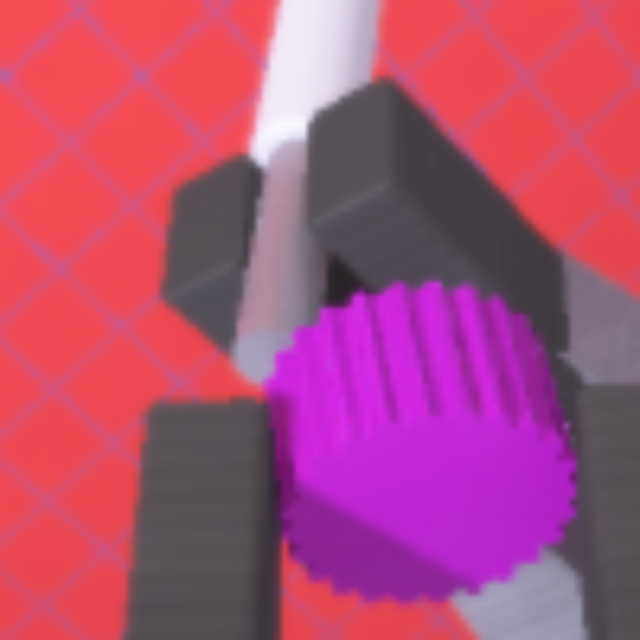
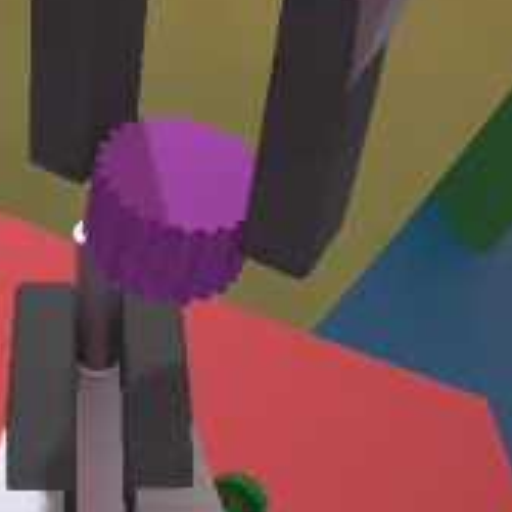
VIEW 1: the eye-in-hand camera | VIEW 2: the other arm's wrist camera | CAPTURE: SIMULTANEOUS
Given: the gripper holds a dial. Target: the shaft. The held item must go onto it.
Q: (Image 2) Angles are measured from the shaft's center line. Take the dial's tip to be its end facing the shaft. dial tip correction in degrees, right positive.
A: 10
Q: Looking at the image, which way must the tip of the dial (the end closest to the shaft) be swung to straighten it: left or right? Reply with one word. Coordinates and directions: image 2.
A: right
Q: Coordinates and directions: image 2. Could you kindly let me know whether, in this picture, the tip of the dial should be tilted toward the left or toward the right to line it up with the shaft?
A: The tip should be tilted toward the right.
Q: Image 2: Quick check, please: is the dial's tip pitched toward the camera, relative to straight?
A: No
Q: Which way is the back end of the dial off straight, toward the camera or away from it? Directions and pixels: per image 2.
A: Toward the camera, by 8°.
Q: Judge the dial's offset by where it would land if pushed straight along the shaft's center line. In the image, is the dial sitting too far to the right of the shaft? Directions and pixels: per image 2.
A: Yes
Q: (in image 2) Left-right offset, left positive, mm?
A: -9.4 mm
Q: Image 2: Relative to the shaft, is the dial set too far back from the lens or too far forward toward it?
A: Too far forward toward the lens, 5.6 mm.
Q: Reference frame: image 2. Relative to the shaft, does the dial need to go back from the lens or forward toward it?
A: Back from the lens, 5.6 mm.
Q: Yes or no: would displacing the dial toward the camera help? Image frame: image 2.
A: No
